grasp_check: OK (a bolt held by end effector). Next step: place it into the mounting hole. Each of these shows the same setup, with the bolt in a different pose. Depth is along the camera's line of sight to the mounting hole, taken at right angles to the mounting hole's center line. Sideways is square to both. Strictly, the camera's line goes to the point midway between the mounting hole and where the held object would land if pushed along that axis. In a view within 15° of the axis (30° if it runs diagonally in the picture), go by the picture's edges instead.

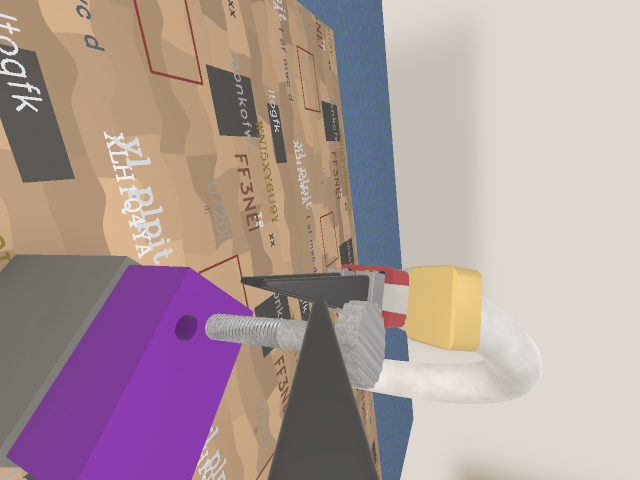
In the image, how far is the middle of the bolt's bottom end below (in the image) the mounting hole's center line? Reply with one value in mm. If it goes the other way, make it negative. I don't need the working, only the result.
-2.2
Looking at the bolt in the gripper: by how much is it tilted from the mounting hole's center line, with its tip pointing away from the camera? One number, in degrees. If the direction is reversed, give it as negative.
3
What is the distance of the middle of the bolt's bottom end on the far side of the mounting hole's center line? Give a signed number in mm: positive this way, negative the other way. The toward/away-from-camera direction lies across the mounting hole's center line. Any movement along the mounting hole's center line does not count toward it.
0.4
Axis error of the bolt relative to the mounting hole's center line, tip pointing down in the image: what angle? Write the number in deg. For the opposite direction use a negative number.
2
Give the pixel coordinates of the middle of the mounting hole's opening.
(186, 327)
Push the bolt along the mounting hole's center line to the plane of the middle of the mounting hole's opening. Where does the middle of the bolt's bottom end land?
(189, 322)
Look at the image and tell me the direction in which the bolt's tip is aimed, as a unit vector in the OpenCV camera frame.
[-0.87, 0.06, 0.49]
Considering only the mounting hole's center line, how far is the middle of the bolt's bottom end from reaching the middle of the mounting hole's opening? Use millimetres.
14.5 mm

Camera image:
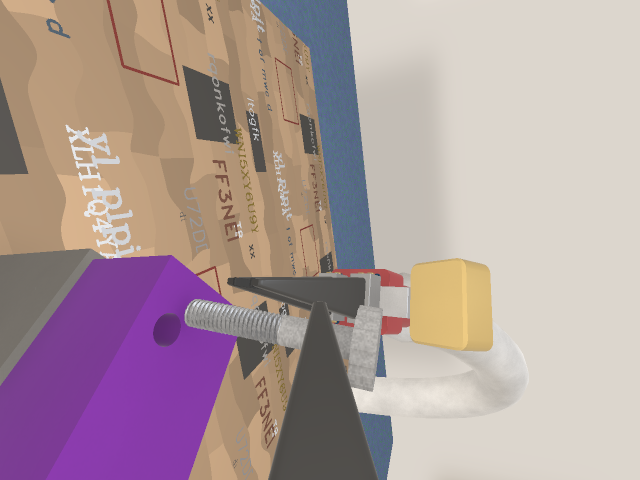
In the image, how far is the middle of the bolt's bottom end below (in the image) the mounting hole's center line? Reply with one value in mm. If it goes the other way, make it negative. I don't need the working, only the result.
-6.1
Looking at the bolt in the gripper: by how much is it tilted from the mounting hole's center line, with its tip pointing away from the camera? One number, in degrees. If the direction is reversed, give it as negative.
-10
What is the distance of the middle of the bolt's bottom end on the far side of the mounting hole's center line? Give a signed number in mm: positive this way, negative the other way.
7.2
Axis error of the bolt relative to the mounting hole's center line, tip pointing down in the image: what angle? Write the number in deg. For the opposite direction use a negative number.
-7
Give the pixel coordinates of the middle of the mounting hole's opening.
(167, 329)
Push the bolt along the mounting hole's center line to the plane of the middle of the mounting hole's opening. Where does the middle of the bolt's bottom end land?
(187, 312)
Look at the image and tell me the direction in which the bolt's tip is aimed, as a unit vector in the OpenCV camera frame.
[-0.96, -0.11, 0.26]
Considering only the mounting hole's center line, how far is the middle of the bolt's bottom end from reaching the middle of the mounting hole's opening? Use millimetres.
2.7 mm

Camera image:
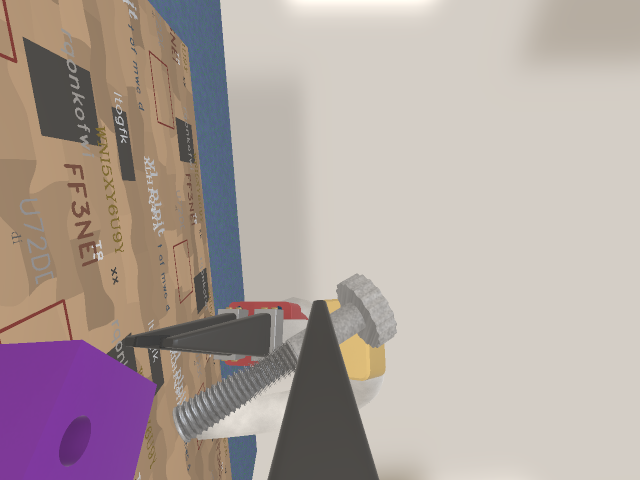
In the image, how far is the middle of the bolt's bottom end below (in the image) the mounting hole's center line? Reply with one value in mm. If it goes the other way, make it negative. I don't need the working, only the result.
-1.7
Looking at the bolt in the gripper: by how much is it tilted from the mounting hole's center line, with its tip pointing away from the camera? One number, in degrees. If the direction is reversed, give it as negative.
-3
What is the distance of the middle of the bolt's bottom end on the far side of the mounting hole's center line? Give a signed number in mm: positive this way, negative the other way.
1.2
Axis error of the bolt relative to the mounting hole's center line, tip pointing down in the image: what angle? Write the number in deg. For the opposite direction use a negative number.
28
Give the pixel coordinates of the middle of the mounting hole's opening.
(76, 440)
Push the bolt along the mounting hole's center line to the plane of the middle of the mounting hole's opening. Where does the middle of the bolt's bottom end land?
(81, 431)
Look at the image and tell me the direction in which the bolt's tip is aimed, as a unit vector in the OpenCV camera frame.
[-0.85, 0.42, -0.33]
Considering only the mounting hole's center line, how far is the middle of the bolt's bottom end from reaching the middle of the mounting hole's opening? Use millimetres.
25.6 mm

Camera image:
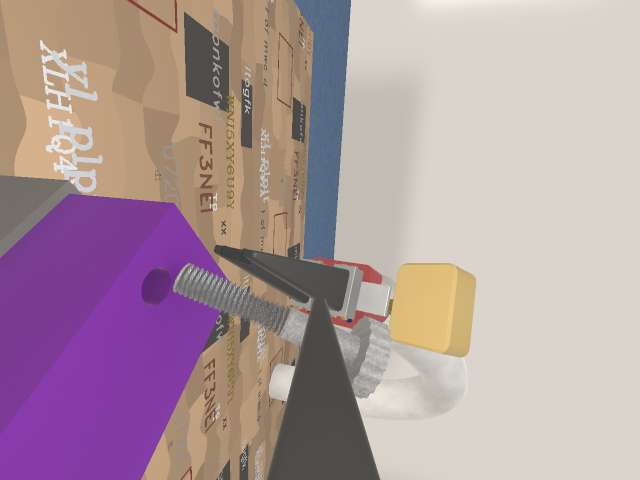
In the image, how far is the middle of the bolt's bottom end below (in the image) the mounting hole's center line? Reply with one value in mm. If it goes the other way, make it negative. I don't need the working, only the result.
-3.9
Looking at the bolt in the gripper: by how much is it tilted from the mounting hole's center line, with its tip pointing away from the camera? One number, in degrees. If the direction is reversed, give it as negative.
-23
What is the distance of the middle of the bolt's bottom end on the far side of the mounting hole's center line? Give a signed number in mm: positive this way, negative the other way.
5.2
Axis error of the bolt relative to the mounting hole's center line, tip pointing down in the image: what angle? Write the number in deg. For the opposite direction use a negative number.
-14
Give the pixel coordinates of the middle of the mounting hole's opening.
(156, 286)
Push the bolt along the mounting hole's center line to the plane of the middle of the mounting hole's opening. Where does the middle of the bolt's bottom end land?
(172, 275)
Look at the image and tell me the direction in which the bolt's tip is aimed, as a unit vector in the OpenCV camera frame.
[-0.91, -0.42, -0.08]
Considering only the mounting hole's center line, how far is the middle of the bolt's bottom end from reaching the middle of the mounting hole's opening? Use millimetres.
3.2 mm

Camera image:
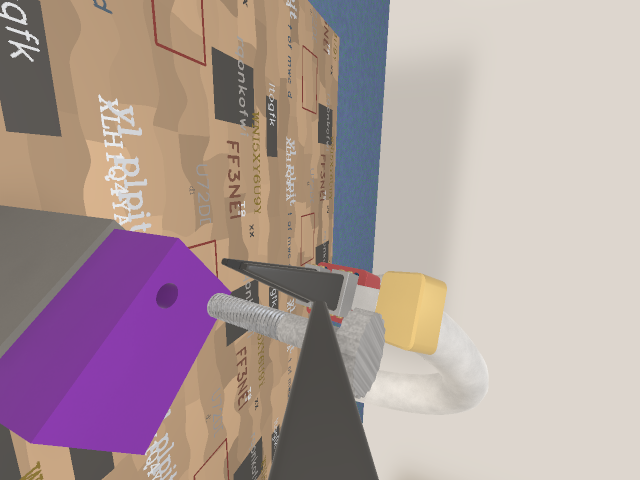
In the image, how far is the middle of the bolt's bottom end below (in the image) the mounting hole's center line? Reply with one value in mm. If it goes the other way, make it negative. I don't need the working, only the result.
-1.1
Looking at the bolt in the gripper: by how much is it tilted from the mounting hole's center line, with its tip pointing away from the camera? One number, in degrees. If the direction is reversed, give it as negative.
8
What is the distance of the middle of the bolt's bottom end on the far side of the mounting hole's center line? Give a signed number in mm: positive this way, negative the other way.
1.1
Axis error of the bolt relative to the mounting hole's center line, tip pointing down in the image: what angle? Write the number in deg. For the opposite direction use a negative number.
-3
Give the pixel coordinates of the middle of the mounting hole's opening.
(167, 295)
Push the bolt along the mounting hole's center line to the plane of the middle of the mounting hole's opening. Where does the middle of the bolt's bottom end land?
(170, 293)
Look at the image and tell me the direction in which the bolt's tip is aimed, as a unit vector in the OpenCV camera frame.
[-0.85, -0.11, 0.51]
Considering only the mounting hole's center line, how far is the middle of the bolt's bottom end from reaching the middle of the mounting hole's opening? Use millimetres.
25.2 mm
